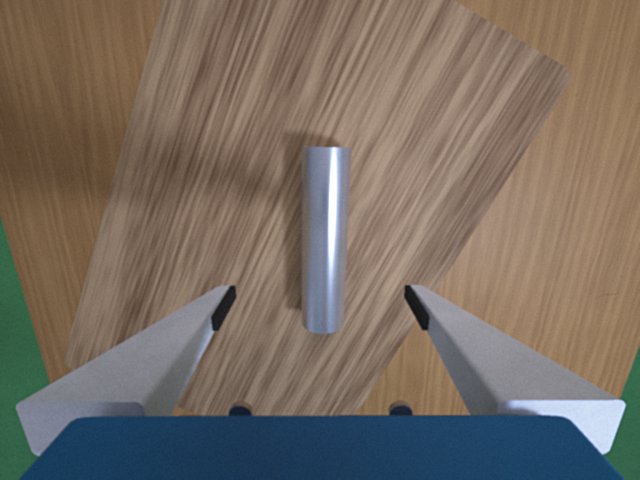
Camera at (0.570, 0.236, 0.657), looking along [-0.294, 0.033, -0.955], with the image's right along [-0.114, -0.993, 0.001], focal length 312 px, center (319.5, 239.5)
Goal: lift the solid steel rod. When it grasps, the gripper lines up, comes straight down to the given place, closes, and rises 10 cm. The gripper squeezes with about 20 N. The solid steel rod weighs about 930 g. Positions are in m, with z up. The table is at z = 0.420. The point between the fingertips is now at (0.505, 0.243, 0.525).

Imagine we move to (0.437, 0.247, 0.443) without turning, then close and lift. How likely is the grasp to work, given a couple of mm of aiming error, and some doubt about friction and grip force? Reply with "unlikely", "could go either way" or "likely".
unlikely

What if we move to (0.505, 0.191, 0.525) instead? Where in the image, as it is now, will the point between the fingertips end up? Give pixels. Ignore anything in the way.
(432, 279)

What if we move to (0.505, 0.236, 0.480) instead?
(331, 255)

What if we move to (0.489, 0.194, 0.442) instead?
(388, 252)

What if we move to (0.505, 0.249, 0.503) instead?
(308, 273)

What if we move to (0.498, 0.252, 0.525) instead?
(303, 306)

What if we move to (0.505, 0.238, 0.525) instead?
(331, 289)
